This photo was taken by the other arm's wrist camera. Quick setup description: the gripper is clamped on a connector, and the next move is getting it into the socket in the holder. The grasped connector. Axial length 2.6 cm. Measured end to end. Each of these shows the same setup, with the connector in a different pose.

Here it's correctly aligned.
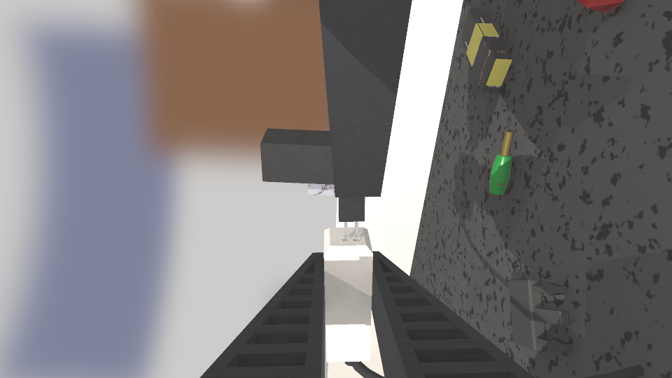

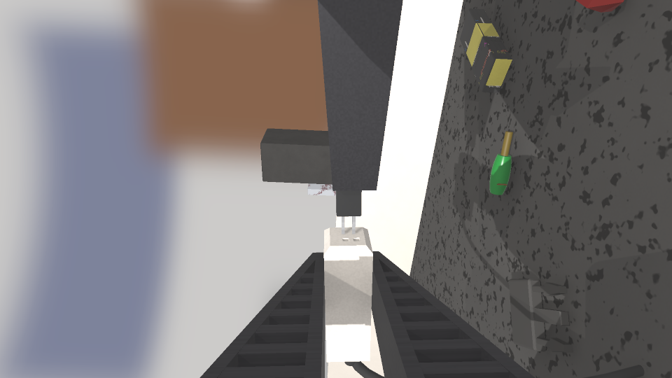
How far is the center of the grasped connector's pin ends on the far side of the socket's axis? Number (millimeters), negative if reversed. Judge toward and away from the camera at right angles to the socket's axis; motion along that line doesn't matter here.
3.7
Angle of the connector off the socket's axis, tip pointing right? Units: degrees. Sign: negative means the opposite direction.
0
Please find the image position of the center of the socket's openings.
(351, 239)
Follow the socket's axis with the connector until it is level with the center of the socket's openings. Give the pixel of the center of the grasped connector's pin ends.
(348, 234)
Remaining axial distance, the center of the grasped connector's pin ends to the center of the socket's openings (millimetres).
0.2 mm

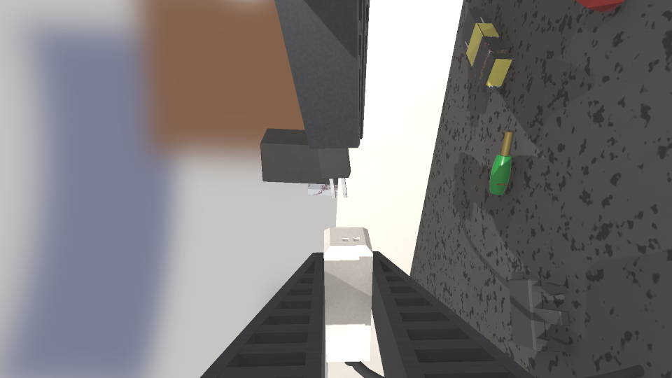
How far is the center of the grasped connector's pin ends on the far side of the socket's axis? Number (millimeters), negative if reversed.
-3.1
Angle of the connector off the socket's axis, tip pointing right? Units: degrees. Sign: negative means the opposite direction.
7
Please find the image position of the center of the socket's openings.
(351, 239)
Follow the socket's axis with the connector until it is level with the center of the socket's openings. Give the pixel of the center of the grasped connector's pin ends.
(340, 244)
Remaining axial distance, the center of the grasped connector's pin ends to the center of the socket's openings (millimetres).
16.1 mm

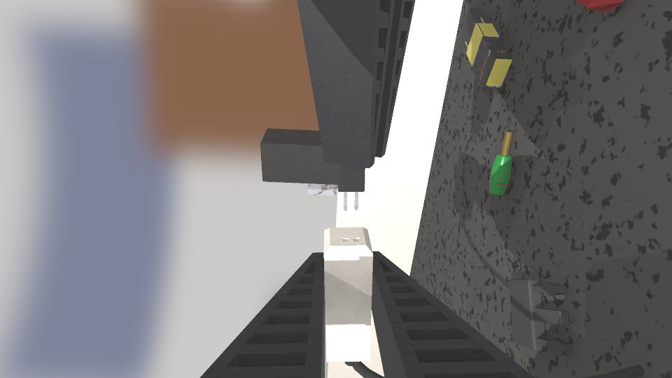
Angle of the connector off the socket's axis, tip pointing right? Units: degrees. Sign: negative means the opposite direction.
0
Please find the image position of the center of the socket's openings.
(351, 239)
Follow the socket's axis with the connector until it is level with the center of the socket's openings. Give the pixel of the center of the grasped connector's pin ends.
(350, 239)
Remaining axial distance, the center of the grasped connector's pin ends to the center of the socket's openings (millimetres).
10.6 mm

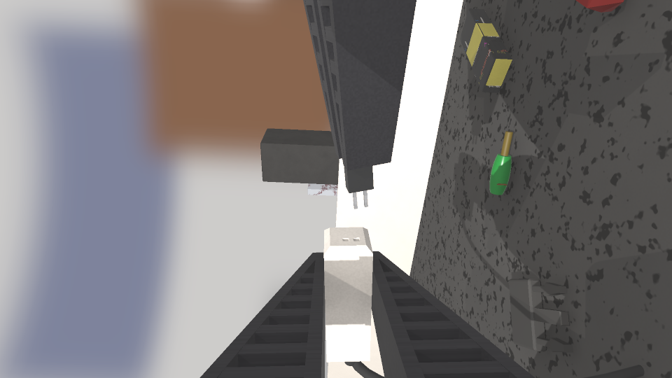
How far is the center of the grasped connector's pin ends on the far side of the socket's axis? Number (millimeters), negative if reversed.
4.5
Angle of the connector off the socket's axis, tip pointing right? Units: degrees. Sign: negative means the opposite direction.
4
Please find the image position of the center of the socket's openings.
(351, 239)
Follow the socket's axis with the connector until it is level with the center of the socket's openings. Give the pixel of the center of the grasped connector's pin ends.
(360, 233)
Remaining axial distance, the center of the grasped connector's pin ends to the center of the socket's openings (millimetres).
9.5 mm

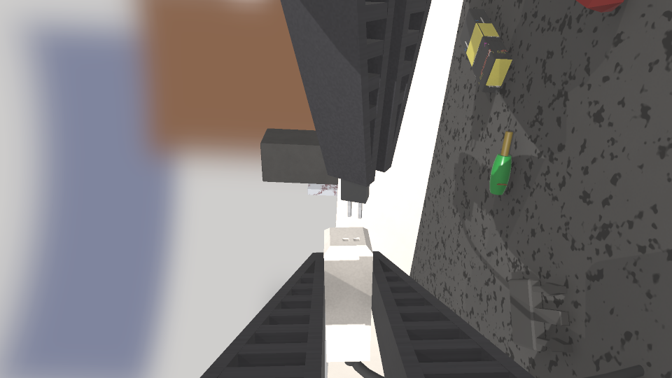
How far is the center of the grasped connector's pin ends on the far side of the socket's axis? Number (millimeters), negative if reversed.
3.1
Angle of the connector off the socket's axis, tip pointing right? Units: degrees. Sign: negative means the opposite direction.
0
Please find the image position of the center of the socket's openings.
(351, 239)
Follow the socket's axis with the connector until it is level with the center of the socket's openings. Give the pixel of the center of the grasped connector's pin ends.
(354, 235)
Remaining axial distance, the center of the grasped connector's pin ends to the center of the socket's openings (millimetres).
6.6 mm

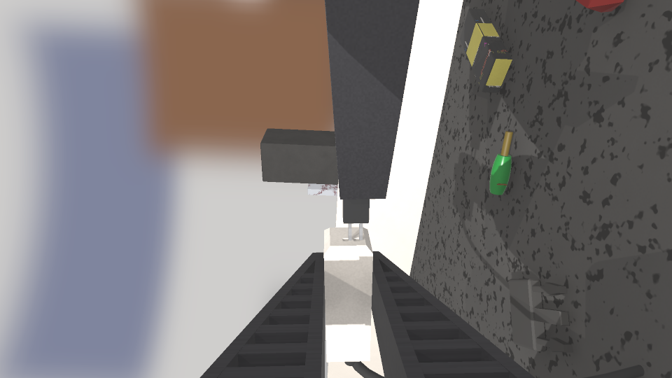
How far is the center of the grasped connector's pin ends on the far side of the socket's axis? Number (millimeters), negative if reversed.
-0.2
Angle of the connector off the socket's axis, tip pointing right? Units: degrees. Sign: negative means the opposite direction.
0
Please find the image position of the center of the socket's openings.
(351, 239)
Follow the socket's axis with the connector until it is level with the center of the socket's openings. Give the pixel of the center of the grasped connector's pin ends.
(355, 239)
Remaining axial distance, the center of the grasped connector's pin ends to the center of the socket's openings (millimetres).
0.2 mm
